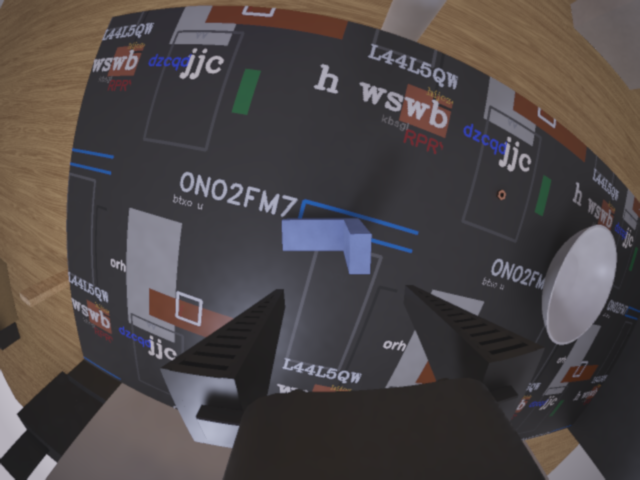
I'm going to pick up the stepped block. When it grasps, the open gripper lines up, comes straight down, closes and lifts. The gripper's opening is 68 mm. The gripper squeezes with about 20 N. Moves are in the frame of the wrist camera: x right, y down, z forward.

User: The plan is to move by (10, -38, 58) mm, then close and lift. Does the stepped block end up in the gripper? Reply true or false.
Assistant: true

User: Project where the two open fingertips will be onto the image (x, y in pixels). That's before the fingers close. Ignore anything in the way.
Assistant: (307, 233) and (394, 231)
